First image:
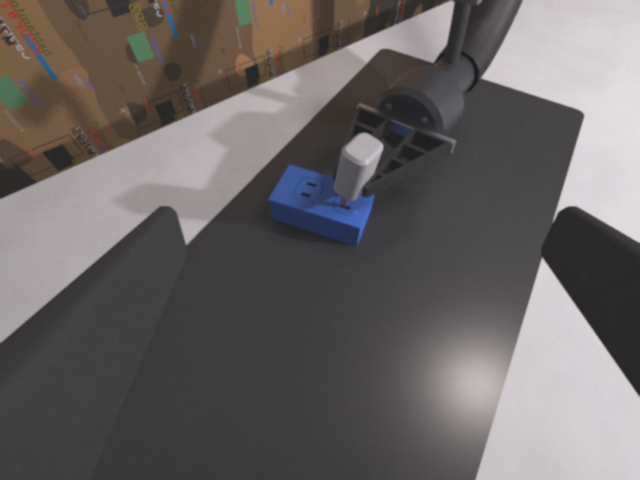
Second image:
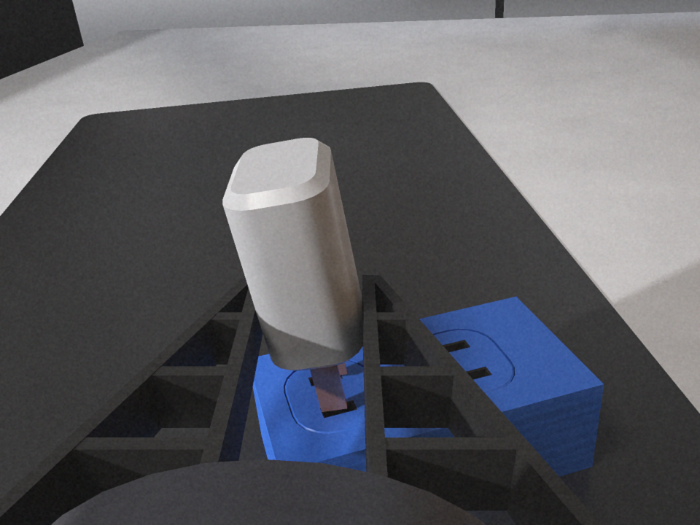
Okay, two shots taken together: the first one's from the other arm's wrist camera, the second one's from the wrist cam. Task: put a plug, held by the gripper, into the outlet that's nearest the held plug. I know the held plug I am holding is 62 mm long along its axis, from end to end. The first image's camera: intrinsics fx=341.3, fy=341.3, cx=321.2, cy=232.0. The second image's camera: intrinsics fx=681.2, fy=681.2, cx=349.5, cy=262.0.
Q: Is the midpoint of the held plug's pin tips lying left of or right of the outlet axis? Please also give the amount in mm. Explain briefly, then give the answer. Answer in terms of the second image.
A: Leading end at (335, 391), outlet at (331, 393)
Gap along the axis ≈ 0.7 mm
Pushed straight in, it lands at (335, 393)
Its miss has a component of 3.3 px right
Scale that way ≈ 3.97 px/mm
Offset = 3.3 / 3.97 = 0.8 mm
Final answer: Right, 0.8 mm

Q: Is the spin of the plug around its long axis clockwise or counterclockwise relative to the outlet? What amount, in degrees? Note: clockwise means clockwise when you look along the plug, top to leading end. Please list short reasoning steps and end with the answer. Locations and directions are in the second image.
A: Across its leading end, its midline runs from (322, 393) to (347, 389)
Matched to the outlet, that would run from (323, 395) to (346, 387)
So it's rolled about 17° clockwise
Final answer: Clockwise, 17 degrees

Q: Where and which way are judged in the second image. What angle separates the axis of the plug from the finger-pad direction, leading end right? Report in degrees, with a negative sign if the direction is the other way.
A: 10

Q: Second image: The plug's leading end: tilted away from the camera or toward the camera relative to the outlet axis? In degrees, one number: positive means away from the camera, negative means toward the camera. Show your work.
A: Leading end at (335, 391)
50 mm back along its center line: (290, 217)
If it were straight, that would be at (316, 211)
The difference has a component of 2.1 px toward the camera
At about 1.95 px/mm, that's 2.1 / 1.95 = 1.1 mm
Its top leans asin(1.1 / 50) = 1° that way, so its leading end points away from the camera
Final answer: 1

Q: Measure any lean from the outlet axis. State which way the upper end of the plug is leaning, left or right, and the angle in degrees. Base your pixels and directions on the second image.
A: Left, 6 degrees

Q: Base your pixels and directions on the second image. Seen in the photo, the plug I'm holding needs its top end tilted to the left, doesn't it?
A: No
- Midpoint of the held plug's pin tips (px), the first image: (347, 200)
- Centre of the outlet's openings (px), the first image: (347, 201)
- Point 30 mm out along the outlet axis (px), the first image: (350, 177)
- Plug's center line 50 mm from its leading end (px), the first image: (359, 159)
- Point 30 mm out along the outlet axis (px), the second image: (320, 292)
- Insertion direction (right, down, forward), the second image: [0.07, 0.87, 0.49]
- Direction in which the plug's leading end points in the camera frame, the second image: [0.18, 0.84, 0.51]
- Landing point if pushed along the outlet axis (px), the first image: (347, 200)
